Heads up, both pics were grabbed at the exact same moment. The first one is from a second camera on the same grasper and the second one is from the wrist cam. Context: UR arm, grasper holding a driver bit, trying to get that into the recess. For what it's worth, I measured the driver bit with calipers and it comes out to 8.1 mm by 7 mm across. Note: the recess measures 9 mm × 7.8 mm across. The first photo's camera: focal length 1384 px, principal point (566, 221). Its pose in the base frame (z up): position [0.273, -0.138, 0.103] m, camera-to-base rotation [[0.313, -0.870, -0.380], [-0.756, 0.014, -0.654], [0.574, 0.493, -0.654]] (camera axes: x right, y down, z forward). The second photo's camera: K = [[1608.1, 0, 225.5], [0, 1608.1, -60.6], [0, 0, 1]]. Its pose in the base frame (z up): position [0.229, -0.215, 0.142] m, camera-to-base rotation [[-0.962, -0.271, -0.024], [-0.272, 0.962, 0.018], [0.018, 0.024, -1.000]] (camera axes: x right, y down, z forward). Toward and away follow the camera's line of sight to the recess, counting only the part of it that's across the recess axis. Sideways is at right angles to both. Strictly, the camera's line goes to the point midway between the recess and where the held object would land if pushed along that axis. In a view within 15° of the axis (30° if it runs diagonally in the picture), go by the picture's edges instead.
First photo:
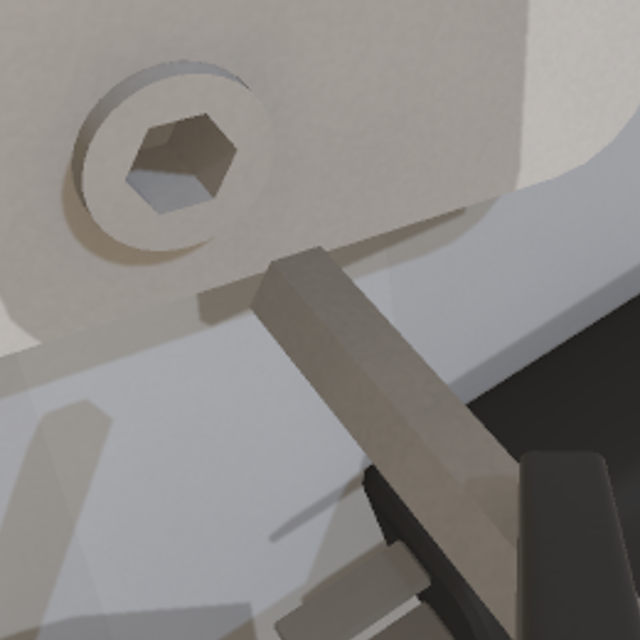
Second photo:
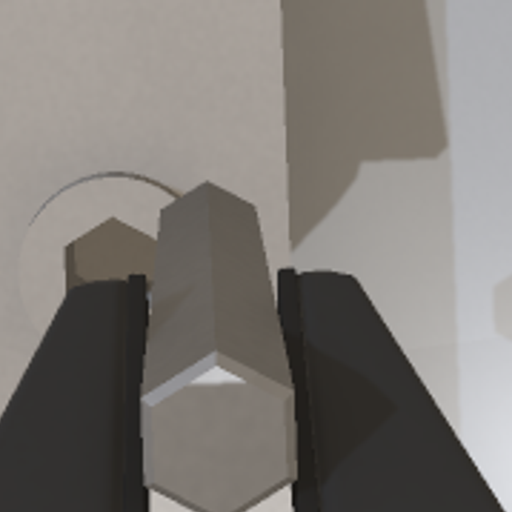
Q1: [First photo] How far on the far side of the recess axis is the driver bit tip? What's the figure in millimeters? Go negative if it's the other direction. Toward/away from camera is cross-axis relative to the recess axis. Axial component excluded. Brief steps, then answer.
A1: The first photo: leading end at (295, 287), recess at (182, 164)
The second photo: leading end at (208, 233), recess at (114, 272)
Let g be the gap along the axis, d the offset away from the first photo's camera, and s the offset to the right in the first photo
s ≈ 0.5 mm
In the first photo it looks 12.5 mm out along the axis: 0.6 g + 0.8 d = 12.5
In the second photo it looks -4.2 mm out along the axis: 0.23 g - 0.66 d - 0.71 s = -4.2
Solving: g = 8.9 mm, d = 8.9 mm
Answer: 8.9

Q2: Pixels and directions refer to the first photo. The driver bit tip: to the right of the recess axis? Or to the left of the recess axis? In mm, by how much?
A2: Right, 0.5 mm

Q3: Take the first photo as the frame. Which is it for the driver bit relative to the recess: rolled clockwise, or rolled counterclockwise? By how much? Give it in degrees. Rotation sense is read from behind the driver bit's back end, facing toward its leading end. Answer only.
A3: 0 degrees
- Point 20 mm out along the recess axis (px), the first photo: (300, 304)
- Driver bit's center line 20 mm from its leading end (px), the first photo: (427, 443)
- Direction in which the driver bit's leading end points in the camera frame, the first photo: [-0.57, -0.49, 0.65]
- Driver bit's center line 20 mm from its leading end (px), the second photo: (212, 301)
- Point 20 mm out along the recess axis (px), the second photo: (99, 342)
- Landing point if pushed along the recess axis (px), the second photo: (208, 210)
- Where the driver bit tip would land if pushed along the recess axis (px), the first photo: (246, 229)
